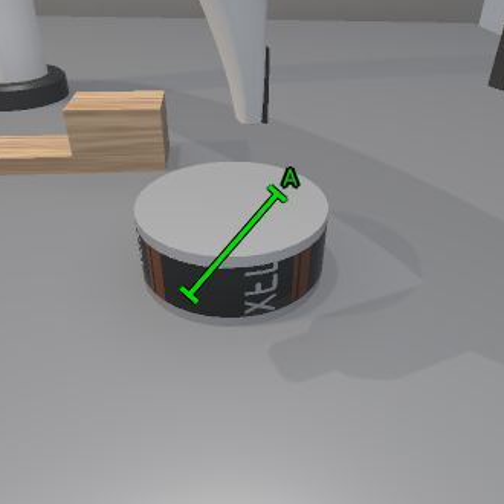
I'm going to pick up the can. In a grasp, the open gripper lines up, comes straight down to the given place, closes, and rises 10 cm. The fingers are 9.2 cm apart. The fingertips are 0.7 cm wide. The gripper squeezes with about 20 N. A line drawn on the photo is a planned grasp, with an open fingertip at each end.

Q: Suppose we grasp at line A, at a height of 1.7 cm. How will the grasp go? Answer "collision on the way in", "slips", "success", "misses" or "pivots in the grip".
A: success
